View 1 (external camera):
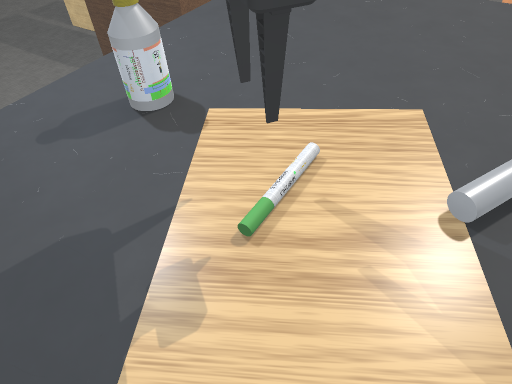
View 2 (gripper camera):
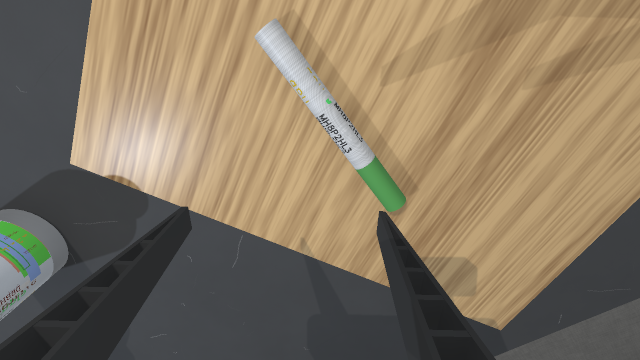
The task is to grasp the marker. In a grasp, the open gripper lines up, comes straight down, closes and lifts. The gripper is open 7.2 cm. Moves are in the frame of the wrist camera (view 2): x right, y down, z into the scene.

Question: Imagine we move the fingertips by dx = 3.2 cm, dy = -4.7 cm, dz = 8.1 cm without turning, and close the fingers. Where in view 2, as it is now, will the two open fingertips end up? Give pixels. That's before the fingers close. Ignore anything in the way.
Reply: (293, 129) and (403, 131)

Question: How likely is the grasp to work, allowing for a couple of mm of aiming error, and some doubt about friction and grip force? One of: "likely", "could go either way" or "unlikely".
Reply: likely

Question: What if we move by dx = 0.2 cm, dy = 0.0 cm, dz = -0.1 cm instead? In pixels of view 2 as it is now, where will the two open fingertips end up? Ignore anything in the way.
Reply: (193, 218) and (382, 222)

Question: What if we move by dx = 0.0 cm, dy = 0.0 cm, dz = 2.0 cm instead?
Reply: (209, 212) and (369, 216)
